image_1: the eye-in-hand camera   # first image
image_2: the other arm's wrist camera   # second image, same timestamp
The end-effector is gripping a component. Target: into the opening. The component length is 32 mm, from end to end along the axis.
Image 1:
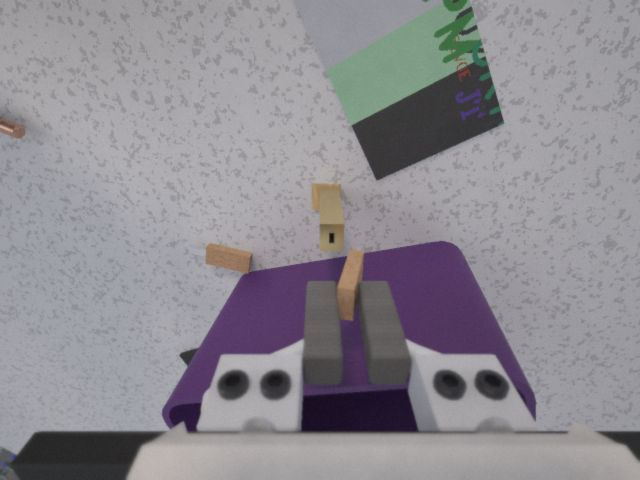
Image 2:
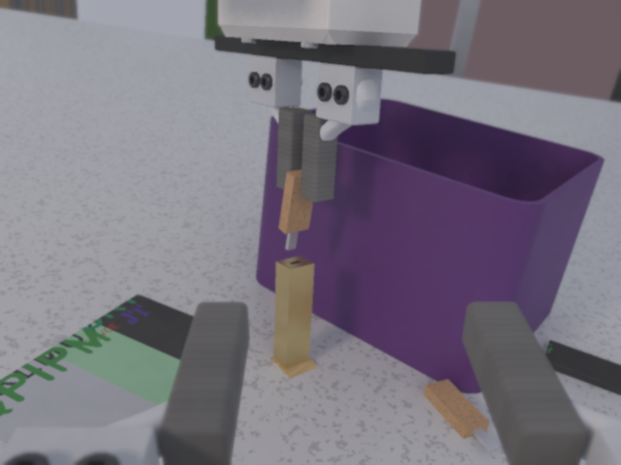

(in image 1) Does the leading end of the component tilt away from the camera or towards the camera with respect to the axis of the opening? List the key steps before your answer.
Leading end at (359, 251)
30 mm back along its center line: (346, 299)
If it were straight, that would be at (370, 304)
The difference has a component of 6.1 px towards the camera
At about 2.85 px/mm, that's 6.1 / 2.85 = 2.1 mm
Its rear end leans asin(2.1 / 30) = 4° that way, so its leading end points away from the camera
Answer: away
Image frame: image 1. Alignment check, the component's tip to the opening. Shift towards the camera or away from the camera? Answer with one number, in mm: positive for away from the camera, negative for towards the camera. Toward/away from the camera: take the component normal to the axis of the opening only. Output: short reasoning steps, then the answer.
Image 1: leading end at (359, 251), opening at (331, 238)
Image 2: leading end at (290, 248), opening at (295, 262)
Let g be the gap along the axis, d the offset away from image 1's camera, and s the offset to the right in image 1
s ≈ 9.0 mm
In image 1 it looks 5.5 mm out along the axis: 0.46 g + 0.88 d - 0.07 s = 5.5
In image 2 it looks 5.3 mm out along the axis: 0.92 g + 0.28 d + 0.27 s = 5.3
Solving: g = 1.2 mm, d = 6.3 mm
Answer: -6.3
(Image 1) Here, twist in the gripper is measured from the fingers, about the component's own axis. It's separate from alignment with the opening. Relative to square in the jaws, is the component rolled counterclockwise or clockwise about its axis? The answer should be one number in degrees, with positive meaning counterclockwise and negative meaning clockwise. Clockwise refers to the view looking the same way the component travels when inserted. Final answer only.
0
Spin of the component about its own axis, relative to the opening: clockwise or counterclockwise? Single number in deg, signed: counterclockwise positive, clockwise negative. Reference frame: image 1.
0
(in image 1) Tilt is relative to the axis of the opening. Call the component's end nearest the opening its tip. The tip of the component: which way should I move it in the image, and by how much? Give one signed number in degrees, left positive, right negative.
12°
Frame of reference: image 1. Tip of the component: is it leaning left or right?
Right.
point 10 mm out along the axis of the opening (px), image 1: (332, 252)
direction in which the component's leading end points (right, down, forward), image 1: [0.22, -0.42, 0.88]
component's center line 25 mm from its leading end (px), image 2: (299, 190)
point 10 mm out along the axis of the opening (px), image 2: (296, 236)
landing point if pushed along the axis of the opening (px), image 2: (290, 251)
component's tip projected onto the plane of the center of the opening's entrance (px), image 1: (358, 250)
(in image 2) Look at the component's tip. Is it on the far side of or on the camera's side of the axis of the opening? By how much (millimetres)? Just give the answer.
far side, 10.9 mm
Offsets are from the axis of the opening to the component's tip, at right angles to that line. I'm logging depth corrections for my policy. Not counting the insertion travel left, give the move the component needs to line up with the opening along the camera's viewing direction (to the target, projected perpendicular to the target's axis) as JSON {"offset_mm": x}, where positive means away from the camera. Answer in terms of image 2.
{"offset_mm": -10.9}
